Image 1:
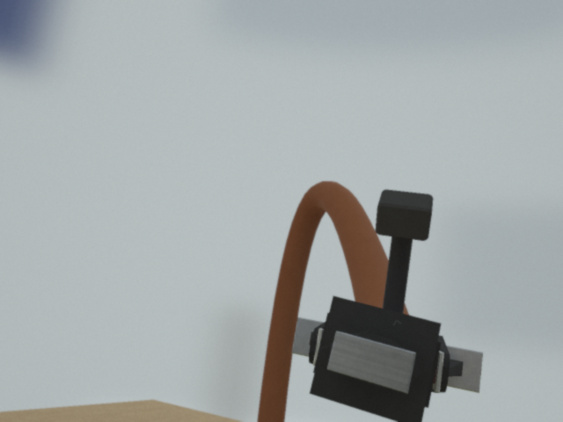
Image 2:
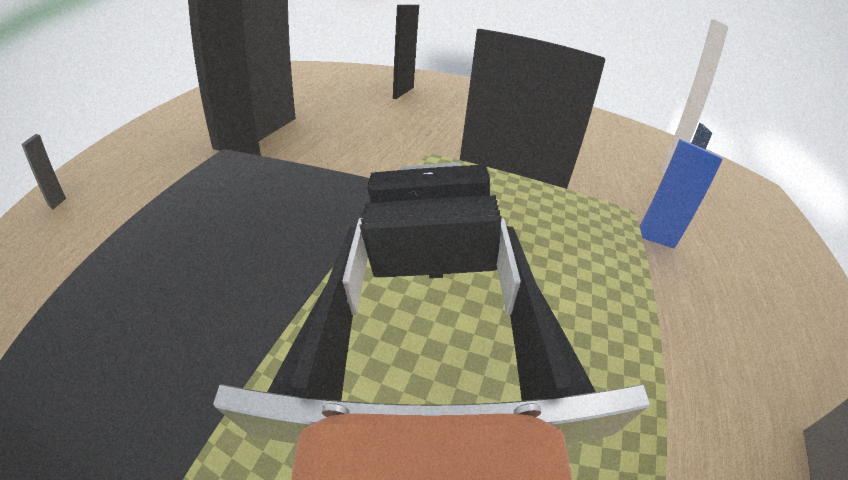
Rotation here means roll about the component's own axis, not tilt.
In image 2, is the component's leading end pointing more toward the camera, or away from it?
Away
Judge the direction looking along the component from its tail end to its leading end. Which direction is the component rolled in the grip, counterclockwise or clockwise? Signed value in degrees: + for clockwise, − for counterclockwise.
-4
